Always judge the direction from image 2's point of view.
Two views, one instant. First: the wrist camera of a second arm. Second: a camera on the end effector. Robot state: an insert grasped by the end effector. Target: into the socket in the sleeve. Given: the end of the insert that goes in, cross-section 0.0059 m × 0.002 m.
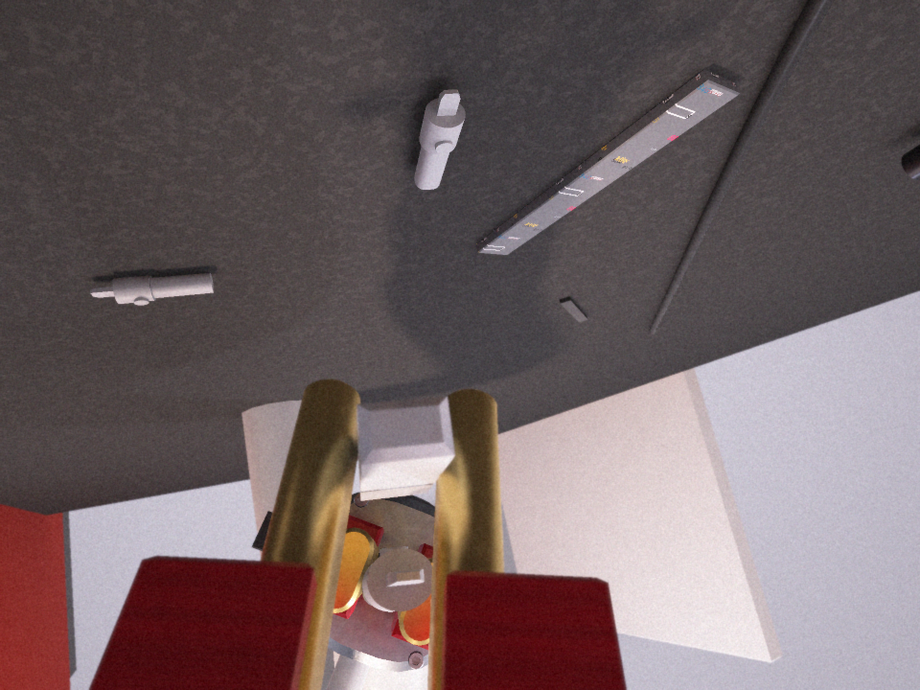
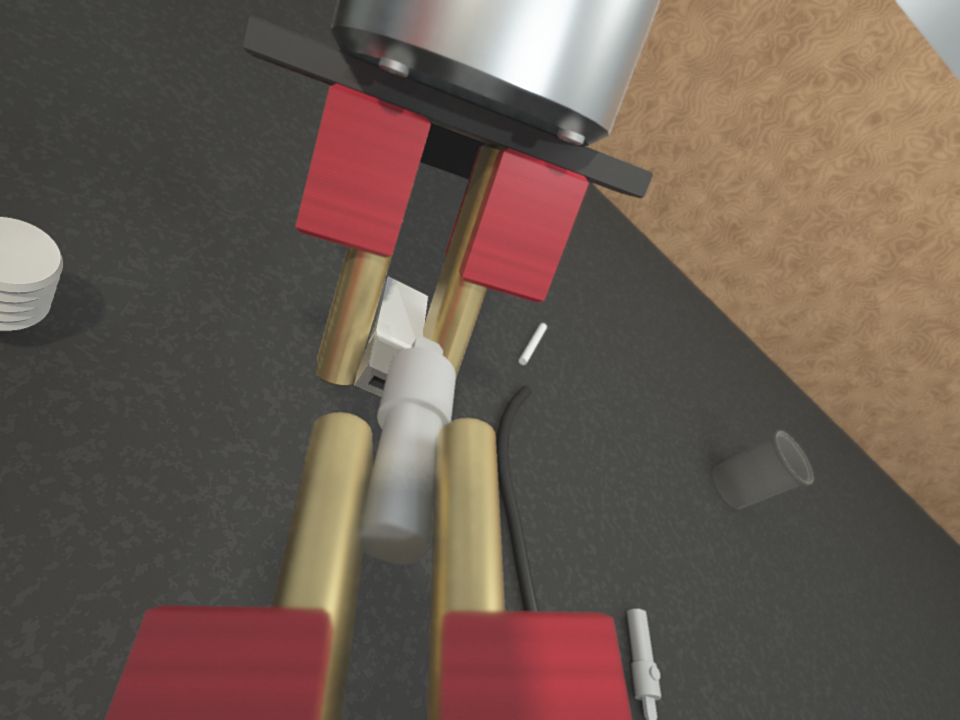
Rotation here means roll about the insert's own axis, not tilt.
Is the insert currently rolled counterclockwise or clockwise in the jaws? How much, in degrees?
clockwise, 25°

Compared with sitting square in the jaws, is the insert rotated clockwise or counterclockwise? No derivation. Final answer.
clockwise
